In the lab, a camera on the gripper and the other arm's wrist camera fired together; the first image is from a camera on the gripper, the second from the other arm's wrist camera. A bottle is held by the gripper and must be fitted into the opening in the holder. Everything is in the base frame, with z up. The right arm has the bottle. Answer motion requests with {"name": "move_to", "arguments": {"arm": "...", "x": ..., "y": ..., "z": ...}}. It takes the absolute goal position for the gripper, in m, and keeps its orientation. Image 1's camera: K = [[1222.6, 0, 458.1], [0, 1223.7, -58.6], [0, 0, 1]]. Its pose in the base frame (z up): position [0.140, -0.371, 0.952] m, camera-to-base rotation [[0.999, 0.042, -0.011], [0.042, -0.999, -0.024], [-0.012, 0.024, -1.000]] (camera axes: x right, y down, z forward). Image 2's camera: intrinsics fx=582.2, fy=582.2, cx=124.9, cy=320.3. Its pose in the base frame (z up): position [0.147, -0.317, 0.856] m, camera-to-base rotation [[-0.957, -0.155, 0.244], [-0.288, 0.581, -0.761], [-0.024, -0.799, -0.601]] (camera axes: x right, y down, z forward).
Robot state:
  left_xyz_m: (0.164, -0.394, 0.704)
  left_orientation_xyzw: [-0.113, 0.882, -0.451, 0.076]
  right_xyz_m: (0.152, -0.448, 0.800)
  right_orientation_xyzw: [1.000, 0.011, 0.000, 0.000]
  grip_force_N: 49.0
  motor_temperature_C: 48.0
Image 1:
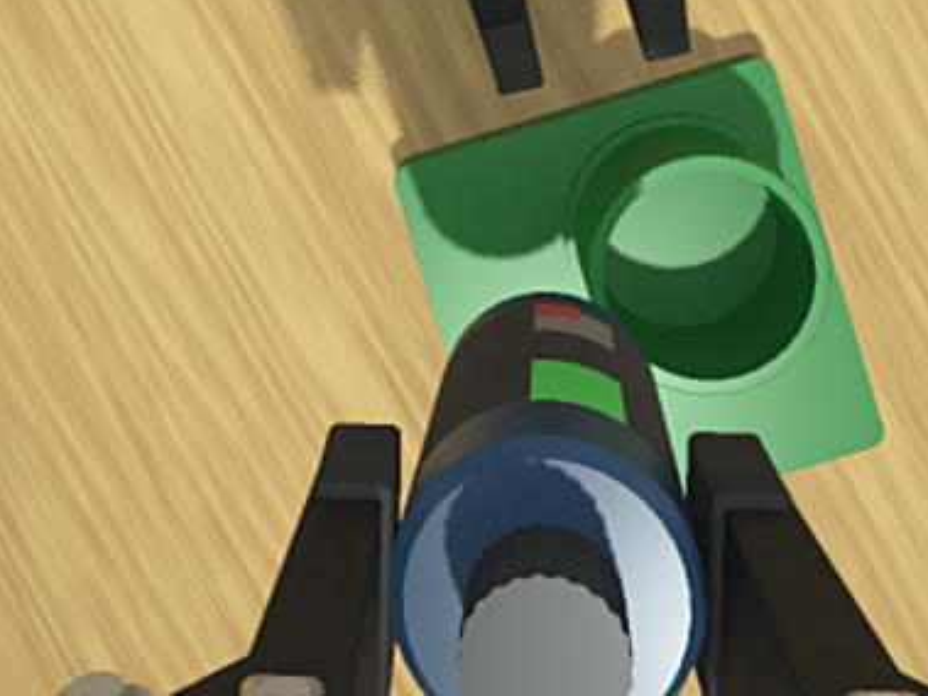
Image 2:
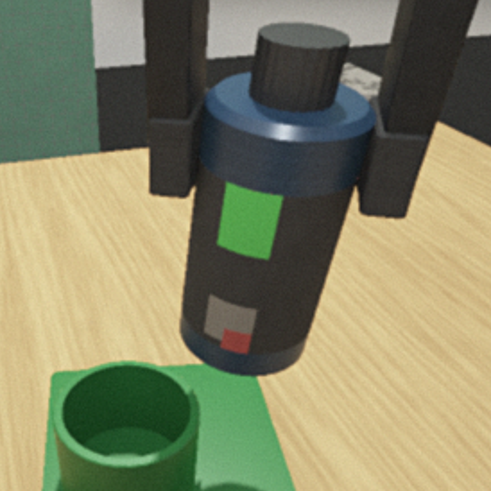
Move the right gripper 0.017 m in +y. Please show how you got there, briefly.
Now at (0.152, -0.448, 0.800)
Move by (0.000, 0.017, 0.000)
x: 0.152 + 0.000 = 0.152
y: -0.448 + 0.017 = -0.431
z: 0.800 + 0.000 = 0.800
Answer: {"name": "move_to", "arguments": {"arm": "right", "x": 0.152, "y": -0.431, "z": 0.800}}
